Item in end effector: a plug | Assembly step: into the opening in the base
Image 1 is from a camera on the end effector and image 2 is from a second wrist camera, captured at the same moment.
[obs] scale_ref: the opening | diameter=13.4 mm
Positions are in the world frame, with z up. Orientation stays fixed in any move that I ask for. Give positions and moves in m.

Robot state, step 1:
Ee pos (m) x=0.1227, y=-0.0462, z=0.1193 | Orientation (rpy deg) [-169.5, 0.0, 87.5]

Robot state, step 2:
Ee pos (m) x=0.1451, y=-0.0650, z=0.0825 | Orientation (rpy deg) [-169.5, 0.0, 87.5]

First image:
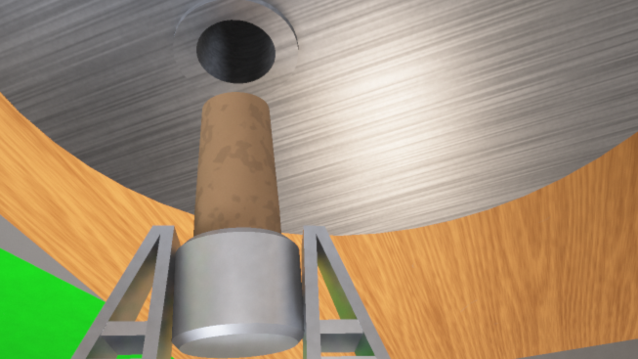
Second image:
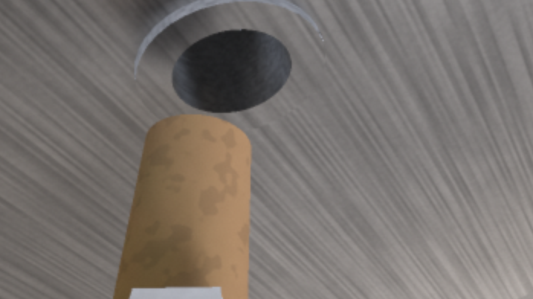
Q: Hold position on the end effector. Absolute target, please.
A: x=0.1451, y=-0.0650, z=0.0825
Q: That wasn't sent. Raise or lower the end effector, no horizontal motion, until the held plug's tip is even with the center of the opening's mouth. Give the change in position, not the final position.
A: x=0.0000, y=0.0000, z=-0.0090
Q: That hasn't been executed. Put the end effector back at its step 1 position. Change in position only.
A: x=-0.0224, y=0.0188, z=0.0368
